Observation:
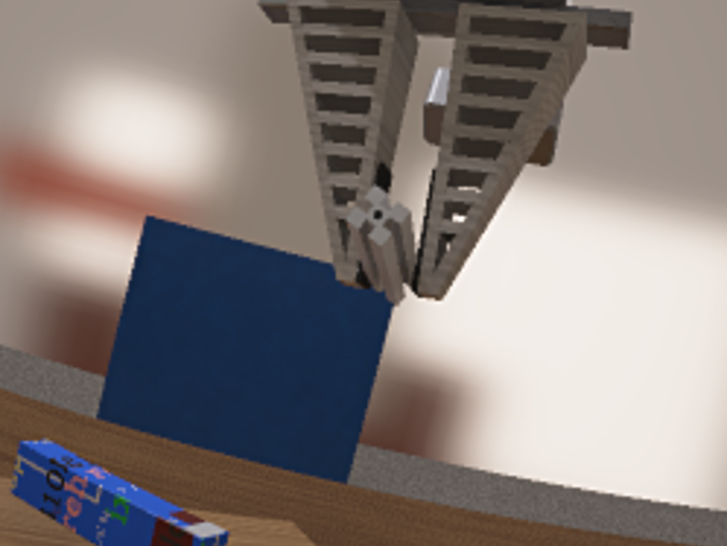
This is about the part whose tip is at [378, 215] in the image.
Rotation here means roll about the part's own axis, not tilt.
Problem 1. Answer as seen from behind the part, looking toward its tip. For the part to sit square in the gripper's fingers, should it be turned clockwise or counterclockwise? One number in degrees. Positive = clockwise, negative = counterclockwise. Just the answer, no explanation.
27.2

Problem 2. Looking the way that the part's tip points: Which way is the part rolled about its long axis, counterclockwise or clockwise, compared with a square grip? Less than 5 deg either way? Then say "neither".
counterclockwise

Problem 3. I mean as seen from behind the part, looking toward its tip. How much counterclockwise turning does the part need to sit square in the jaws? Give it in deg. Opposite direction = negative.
-27.2
